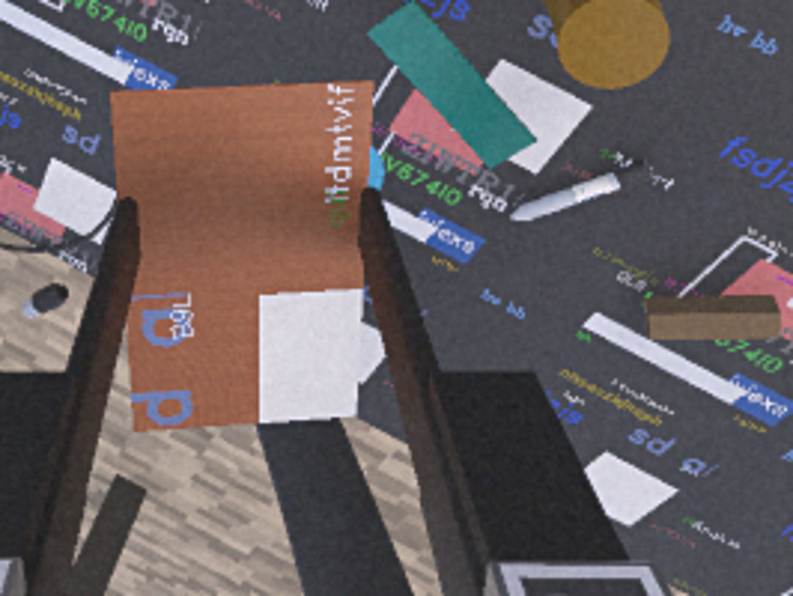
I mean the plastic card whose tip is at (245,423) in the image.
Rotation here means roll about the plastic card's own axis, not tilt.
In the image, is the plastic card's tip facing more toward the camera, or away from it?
away
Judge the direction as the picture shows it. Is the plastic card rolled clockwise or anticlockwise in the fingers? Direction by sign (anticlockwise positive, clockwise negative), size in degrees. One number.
+6
